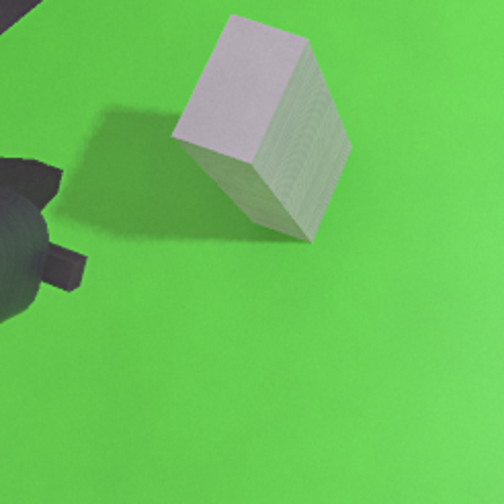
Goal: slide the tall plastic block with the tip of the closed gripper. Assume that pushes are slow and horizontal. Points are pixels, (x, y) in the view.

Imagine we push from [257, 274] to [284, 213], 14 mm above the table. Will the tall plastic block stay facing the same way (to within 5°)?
Yes
